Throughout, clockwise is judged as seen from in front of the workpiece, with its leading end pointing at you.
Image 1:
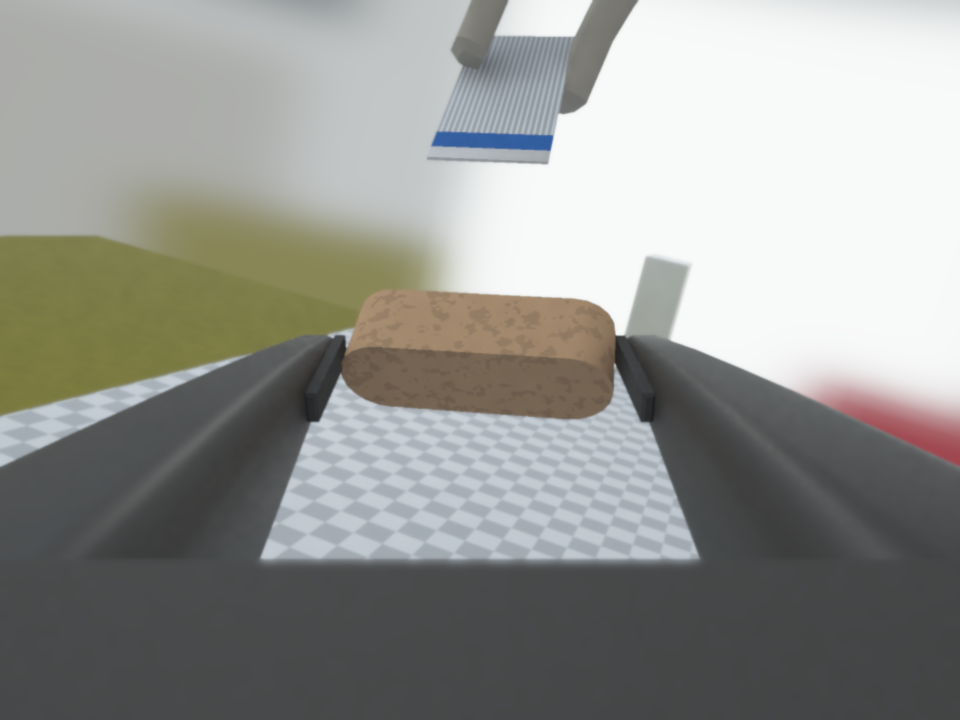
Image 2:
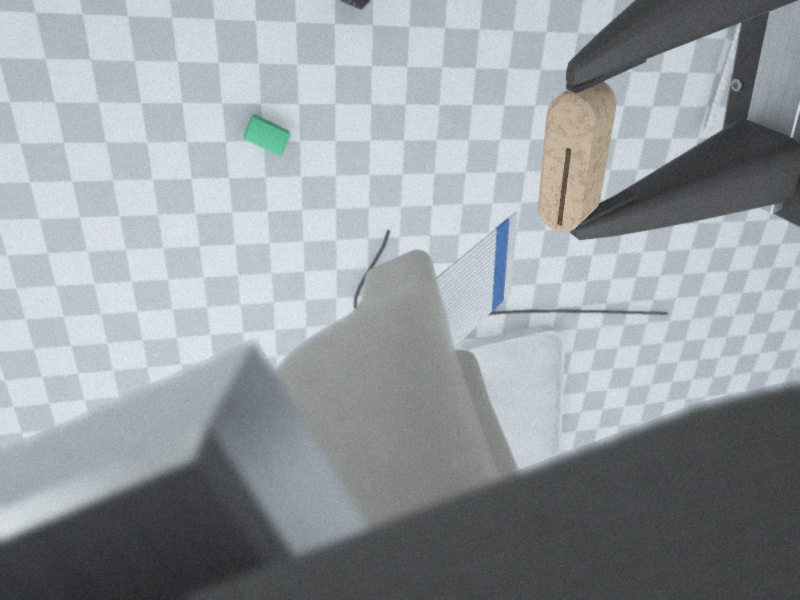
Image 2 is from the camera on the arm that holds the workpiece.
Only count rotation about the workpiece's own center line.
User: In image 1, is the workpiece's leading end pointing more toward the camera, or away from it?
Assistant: toward
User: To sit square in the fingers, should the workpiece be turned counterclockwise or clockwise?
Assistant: clockwise
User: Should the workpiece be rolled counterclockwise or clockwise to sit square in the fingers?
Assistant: clockwise
